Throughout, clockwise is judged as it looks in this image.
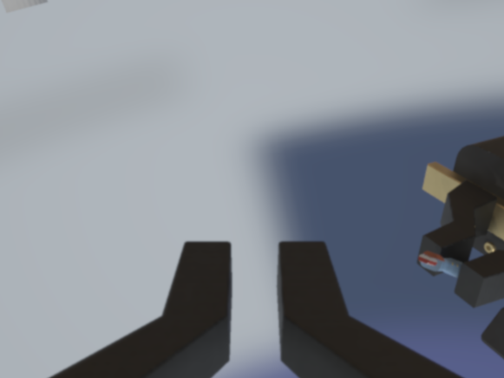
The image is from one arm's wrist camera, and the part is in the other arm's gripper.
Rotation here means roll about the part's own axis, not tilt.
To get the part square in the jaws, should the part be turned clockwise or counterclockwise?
clockwise
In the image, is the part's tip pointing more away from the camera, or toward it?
toward
